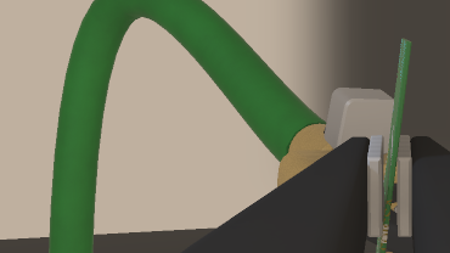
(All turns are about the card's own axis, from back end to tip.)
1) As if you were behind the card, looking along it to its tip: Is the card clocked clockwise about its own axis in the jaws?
Yes
